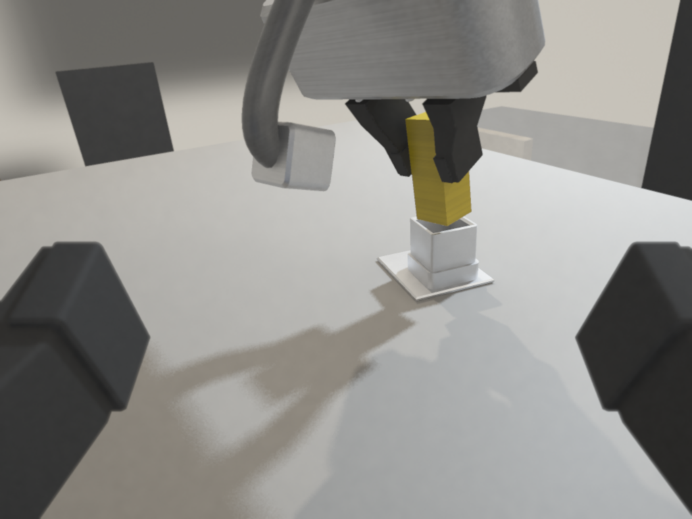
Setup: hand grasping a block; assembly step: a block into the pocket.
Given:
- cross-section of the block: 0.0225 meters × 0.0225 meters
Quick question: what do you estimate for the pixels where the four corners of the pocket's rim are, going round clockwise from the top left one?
(415, 218), (450, 211), (471, 224), (434, 232)
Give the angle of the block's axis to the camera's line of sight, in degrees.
68
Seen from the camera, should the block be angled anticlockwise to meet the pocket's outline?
No
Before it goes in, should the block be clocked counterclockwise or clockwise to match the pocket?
clockwise
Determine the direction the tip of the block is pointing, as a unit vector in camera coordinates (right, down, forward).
[0.17, 0.88, 0.44]
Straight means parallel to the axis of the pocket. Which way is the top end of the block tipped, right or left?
It's tipped left.
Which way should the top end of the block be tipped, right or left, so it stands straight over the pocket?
It should be tipped right.
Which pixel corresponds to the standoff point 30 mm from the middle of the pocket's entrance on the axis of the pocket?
(443, 174)
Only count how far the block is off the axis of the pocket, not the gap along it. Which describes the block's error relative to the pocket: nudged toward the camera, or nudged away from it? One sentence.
It's nudged toward the camera.
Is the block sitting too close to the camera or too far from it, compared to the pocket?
Too close
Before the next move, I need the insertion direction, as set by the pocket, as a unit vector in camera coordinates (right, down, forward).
[0.07, 0.89, 0.44]
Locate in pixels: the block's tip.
(444, 215)
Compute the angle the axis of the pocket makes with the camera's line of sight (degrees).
68
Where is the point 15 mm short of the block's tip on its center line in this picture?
(441, 191)
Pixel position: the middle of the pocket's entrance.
(442, 221)
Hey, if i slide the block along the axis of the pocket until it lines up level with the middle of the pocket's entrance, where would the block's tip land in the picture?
(443, 233)
